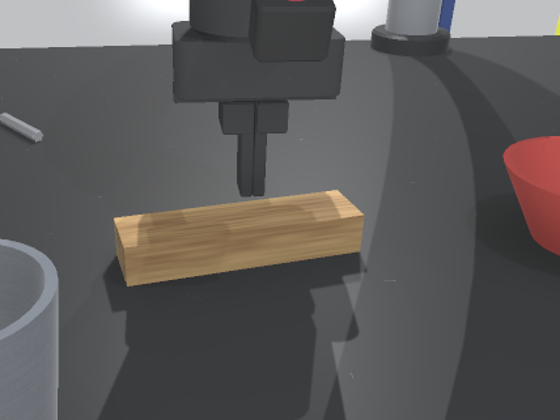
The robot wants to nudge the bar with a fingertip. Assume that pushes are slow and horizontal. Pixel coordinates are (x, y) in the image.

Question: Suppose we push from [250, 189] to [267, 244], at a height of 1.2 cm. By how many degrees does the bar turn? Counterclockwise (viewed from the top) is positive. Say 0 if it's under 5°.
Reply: -34
